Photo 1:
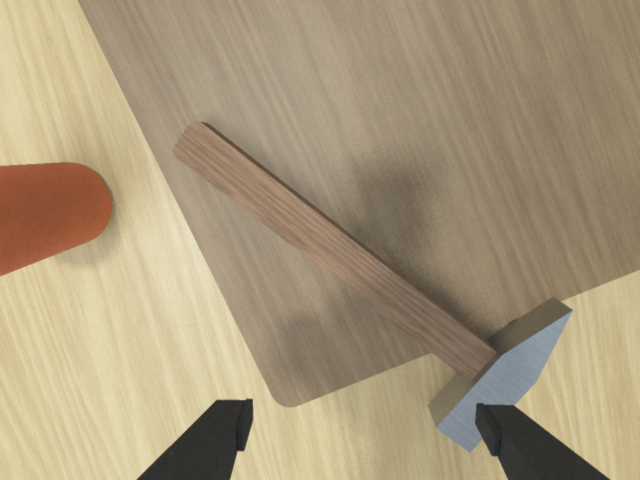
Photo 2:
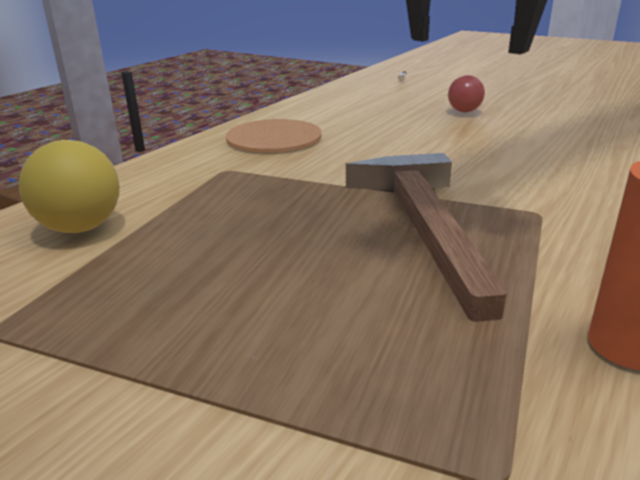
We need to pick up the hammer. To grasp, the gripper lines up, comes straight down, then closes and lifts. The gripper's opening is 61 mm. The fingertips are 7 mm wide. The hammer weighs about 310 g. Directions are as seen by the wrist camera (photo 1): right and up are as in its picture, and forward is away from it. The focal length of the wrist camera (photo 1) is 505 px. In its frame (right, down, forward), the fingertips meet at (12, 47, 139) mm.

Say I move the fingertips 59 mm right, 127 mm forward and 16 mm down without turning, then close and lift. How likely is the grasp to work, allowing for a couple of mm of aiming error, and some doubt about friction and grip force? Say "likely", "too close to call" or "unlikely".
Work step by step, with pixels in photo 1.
Open fingertips: (396, 359) and (512, 361)
Their height above the table: 5 mm
Way in: a finger hits the hammer at (525, 370).
Answer: unlikely
